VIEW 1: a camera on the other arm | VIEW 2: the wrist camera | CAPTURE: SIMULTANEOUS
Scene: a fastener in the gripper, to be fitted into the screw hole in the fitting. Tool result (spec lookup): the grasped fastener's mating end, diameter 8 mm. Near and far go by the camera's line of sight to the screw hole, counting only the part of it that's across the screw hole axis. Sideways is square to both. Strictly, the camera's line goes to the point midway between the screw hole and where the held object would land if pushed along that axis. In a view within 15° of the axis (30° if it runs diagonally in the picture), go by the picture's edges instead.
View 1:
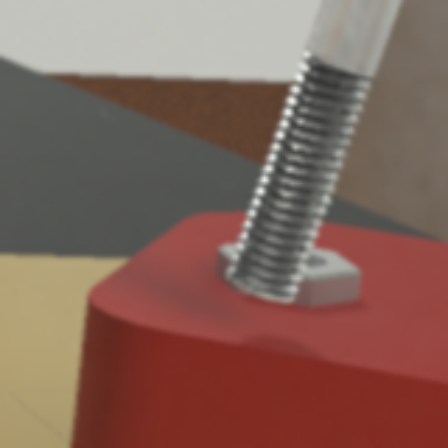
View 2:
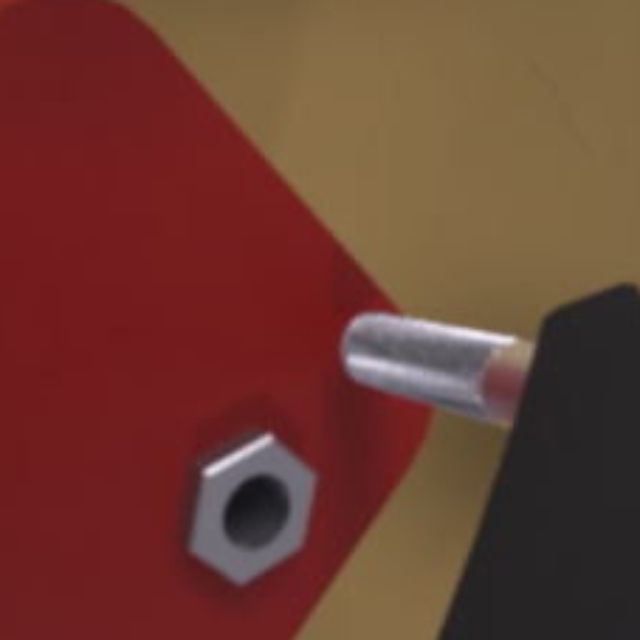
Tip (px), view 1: (259, 289)
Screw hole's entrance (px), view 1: (289, 257)
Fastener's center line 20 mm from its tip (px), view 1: (321, 113)
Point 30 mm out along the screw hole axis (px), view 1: (319, 3)
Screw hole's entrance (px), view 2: (257, 512)
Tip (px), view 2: (371, 347)
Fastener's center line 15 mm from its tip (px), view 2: (447, 367)
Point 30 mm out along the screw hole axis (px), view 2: (453, 627)
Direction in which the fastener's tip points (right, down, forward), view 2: [-0.55, -0.09, 0.83]
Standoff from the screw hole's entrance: 0.9 mm
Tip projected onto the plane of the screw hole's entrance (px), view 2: (366, 345)
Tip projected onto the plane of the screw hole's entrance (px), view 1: (258, 297)
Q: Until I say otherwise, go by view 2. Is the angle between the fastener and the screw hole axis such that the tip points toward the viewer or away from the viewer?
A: Away
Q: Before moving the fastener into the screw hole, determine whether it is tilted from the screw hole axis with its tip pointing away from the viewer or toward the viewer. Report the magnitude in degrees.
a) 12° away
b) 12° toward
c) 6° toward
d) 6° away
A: a
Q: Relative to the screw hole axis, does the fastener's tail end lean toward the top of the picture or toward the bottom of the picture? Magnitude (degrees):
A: Up, 1°
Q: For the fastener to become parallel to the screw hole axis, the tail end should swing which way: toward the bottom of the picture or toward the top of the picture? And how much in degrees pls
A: Down, 1°
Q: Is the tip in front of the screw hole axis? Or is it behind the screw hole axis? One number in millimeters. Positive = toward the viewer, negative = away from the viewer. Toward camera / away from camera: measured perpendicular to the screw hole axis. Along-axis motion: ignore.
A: -4.0
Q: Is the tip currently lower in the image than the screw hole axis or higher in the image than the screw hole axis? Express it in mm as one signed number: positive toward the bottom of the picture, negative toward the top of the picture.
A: -21.3
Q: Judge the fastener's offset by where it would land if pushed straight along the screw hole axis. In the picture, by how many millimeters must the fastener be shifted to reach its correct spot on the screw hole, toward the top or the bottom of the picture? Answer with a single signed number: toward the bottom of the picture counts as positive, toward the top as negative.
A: +21.3 mm
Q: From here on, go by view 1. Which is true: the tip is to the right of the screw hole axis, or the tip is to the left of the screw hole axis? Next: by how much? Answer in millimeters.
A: Left, 2.9 mm
